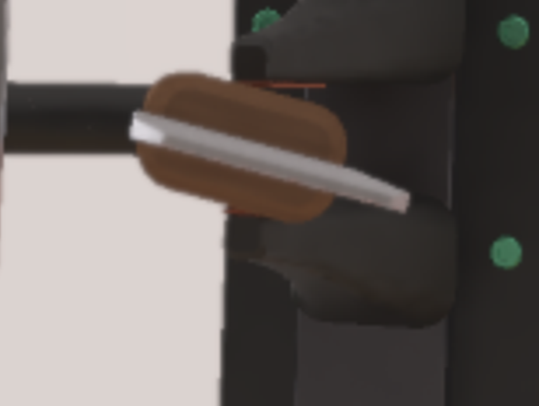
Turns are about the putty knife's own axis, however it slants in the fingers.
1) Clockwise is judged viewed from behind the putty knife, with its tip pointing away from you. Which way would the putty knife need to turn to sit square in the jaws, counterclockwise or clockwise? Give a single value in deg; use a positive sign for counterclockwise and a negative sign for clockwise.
-13
